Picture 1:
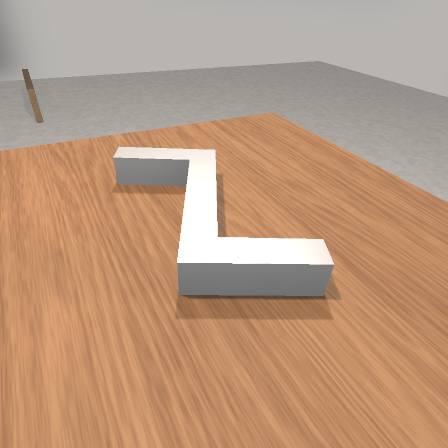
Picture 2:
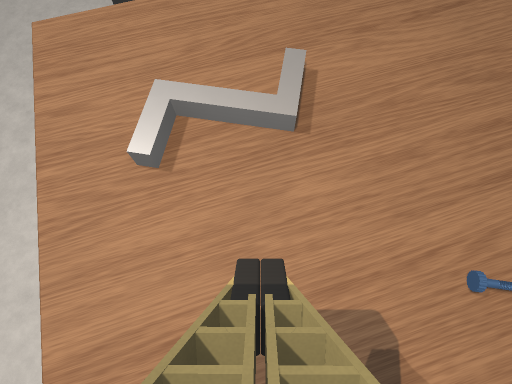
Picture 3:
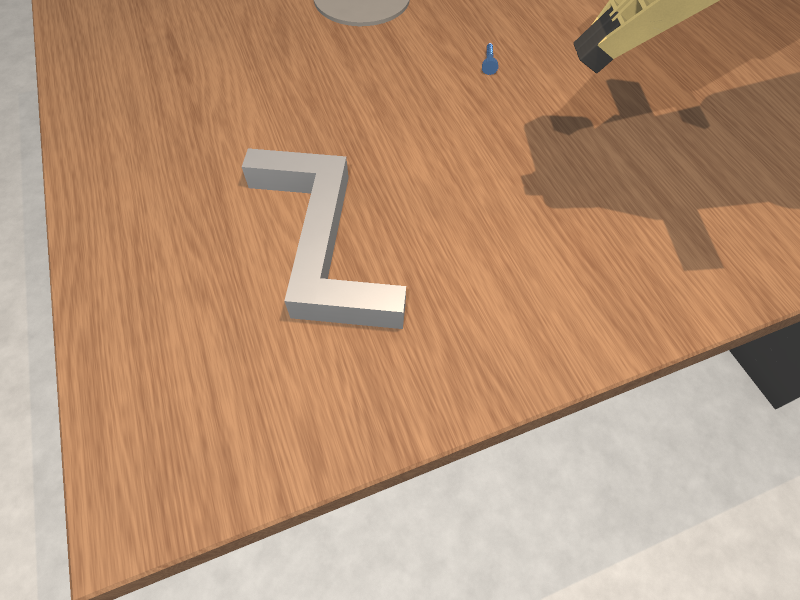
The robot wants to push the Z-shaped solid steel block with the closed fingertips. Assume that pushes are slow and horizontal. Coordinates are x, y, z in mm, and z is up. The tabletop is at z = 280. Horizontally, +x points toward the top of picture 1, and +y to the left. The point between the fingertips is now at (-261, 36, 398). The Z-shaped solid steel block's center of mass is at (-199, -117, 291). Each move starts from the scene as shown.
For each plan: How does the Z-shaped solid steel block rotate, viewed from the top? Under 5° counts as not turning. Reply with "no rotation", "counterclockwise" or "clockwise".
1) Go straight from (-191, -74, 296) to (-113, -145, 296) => clockwise
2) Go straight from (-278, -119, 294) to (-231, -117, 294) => no rotation
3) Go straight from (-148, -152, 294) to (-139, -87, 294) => counterclockwise
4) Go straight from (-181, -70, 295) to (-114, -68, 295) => clockwise
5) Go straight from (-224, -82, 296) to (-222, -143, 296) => counterclockwise
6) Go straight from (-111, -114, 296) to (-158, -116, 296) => no rotation
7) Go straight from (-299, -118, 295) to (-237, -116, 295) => no rotation
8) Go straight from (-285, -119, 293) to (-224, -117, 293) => no rotation
